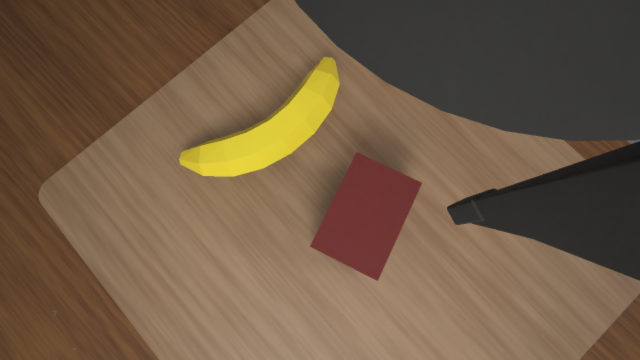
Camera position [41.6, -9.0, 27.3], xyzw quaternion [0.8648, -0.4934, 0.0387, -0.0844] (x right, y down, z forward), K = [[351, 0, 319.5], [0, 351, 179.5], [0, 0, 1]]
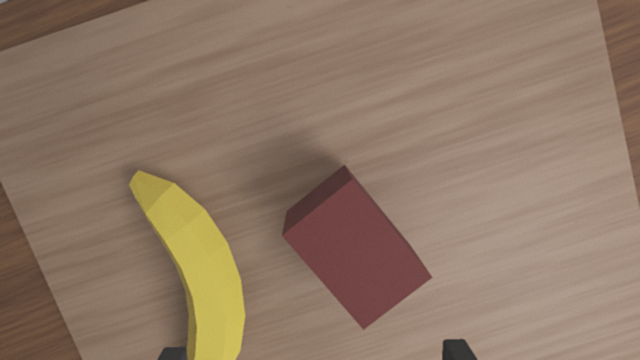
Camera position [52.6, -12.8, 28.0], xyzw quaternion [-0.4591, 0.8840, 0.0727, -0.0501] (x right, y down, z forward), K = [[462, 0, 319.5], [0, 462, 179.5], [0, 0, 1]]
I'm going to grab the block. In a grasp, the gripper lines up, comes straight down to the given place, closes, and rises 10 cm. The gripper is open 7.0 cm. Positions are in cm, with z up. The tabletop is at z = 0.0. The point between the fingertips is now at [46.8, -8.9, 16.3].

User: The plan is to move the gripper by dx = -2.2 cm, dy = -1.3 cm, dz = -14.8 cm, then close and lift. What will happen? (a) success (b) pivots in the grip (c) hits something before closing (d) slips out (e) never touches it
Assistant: a

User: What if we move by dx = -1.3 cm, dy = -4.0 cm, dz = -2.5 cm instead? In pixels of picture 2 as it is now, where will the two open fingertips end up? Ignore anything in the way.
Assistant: [329, 279] and [543, 273]
